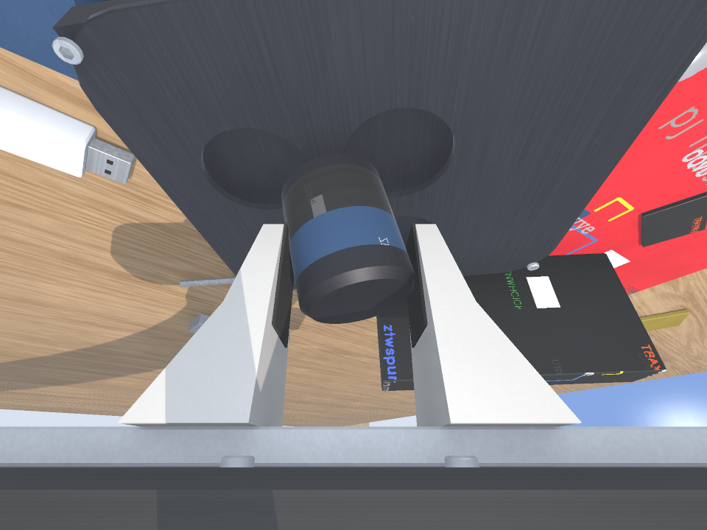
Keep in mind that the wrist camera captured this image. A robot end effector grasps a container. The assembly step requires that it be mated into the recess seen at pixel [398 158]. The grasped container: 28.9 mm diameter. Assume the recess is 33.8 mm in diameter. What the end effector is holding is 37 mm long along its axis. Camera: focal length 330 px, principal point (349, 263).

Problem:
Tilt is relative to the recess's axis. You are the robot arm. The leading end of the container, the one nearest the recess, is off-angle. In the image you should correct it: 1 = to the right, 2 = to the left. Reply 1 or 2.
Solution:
1

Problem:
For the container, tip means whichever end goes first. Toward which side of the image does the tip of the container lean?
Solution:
Left

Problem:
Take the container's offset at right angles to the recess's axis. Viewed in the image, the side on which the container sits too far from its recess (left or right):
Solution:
Left

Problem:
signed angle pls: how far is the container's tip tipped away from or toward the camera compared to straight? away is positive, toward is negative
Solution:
-4°

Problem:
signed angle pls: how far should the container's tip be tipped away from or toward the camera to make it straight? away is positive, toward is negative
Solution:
+4°
